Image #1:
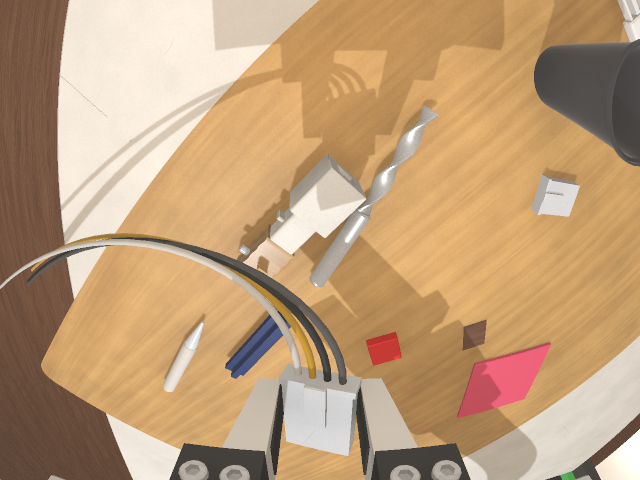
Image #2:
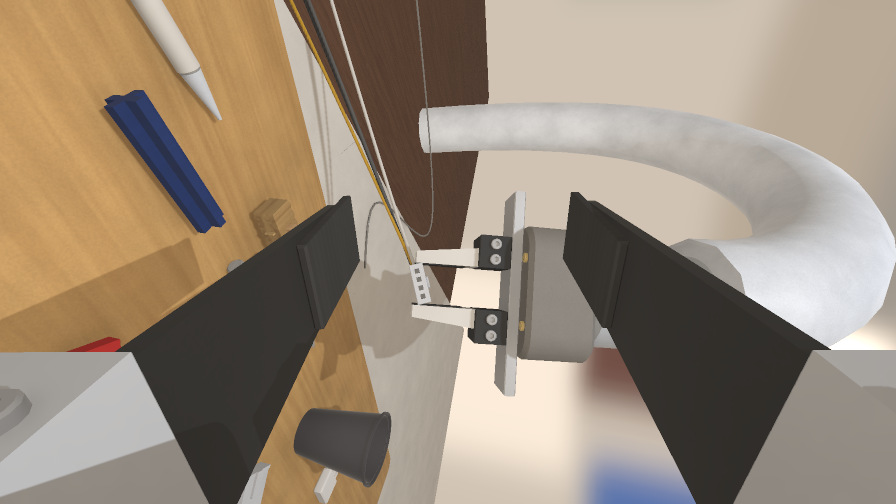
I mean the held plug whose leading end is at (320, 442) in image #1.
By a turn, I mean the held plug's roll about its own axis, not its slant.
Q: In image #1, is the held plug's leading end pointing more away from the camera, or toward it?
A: Away
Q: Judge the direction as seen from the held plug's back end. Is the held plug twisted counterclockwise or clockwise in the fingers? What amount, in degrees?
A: Clockwise, 18°
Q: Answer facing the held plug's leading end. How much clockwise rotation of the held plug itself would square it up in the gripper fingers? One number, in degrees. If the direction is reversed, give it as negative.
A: 18
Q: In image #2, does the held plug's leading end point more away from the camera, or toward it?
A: Toward
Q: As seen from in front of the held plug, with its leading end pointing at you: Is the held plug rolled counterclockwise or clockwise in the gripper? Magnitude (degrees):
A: Counterclockwise, 18°
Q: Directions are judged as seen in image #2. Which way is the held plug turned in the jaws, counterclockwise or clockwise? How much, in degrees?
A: Counterclockwise, 18°
